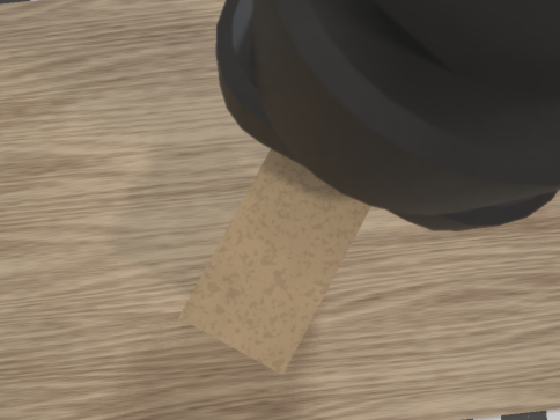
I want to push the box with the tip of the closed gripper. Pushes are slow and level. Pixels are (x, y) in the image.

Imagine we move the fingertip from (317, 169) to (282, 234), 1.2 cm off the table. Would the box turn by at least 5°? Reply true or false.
false
